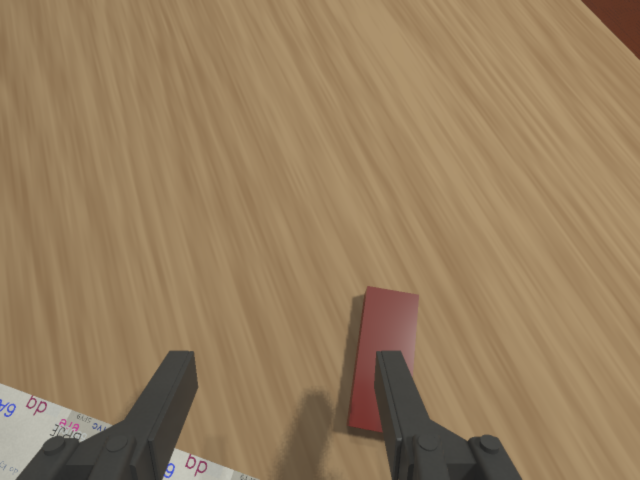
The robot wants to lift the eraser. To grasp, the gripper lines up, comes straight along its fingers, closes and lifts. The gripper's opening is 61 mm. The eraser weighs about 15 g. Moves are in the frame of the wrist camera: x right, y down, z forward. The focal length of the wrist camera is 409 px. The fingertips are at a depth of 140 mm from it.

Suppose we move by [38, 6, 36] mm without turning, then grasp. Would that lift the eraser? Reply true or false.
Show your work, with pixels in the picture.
Open fingertips: [311, 357] and [452, 357]
Their height above the table: 14 mm
Way in: clear.
The fingers overlap it by 7 mm from their tips.
Width at the pads: 25 mm
Once gripped, the pads press on it about 15° from head-on.
Weight: about 15 g
Center of mass: [383, 358]
The pads can hold that.
Answer: true

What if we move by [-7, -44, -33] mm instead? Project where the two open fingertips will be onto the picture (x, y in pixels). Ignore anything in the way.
[131, 241] and [365, 241]

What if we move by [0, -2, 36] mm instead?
[221, 337] and [363, 337]

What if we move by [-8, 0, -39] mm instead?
[114, 419] and [362, 419]

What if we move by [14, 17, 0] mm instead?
[237, 419] and [415, 419]
